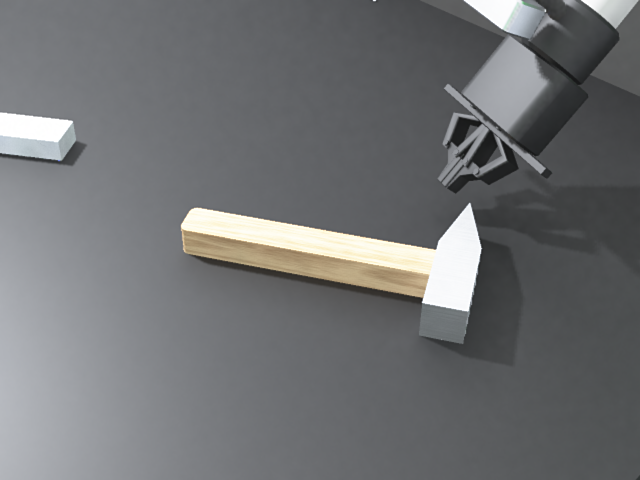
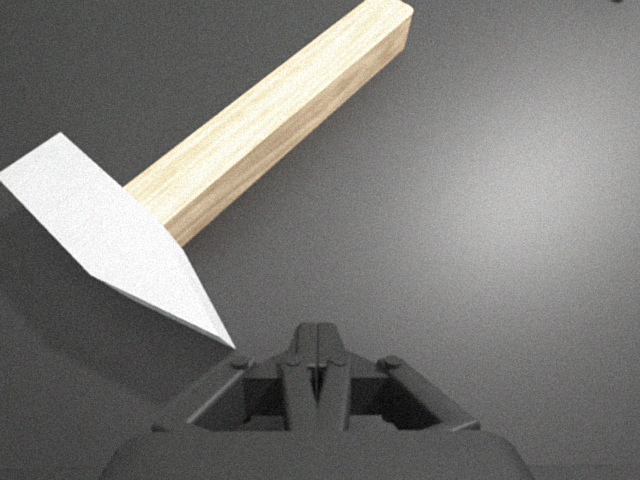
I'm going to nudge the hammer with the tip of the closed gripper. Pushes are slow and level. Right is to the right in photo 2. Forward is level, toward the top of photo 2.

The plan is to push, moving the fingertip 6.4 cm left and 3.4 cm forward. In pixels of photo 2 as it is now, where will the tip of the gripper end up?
(154, 252)

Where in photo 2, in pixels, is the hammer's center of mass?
(134, 218)

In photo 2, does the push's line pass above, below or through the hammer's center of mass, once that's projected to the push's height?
Below it

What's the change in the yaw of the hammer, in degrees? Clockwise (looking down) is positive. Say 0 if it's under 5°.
18

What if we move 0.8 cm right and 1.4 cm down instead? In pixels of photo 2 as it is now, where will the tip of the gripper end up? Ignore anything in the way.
(338, 348)

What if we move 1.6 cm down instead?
(316, 348)

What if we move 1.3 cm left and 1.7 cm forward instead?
(281, 296)
